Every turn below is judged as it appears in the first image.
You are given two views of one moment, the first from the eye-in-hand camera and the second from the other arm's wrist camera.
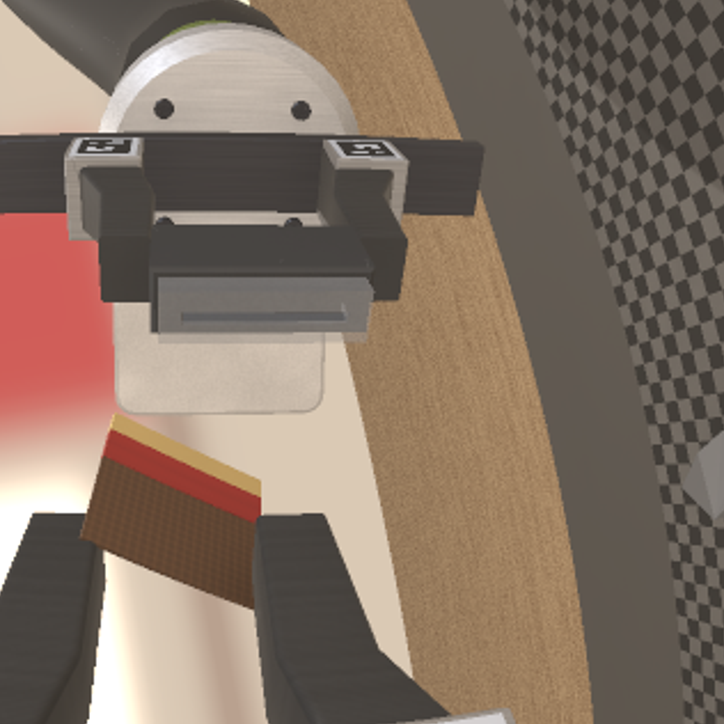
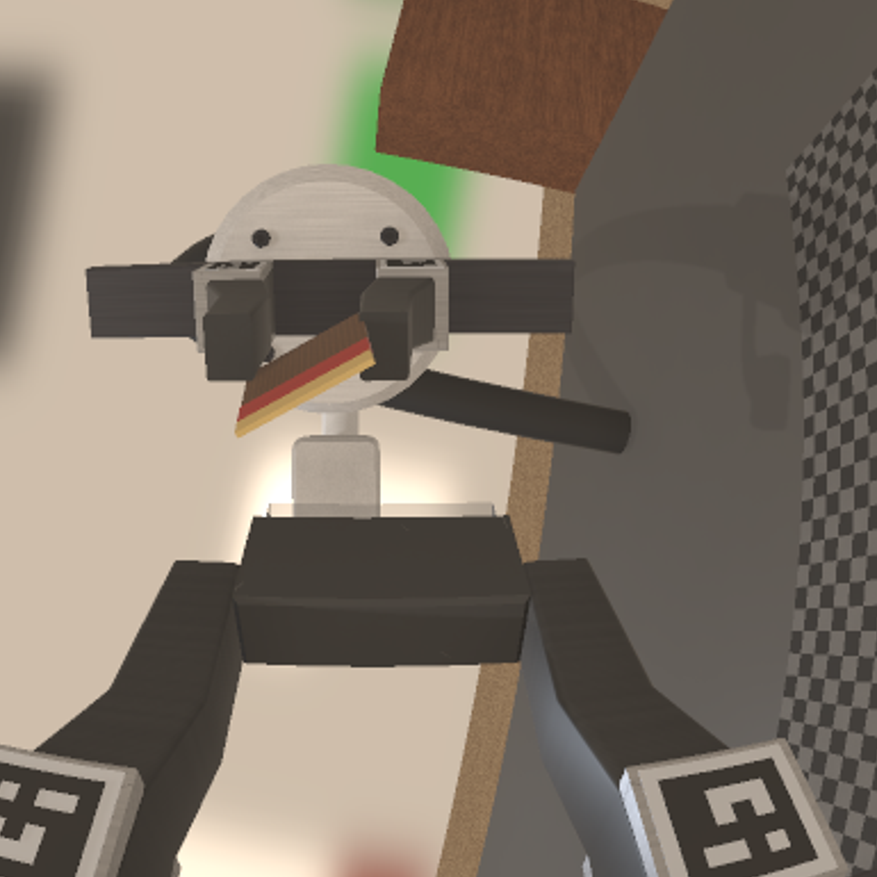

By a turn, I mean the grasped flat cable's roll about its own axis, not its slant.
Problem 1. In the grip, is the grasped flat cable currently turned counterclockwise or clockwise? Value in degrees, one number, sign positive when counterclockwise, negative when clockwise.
-28
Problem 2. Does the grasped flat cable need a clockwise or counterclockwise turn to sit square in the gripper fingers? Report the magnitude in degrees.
counterclockwise, 28°
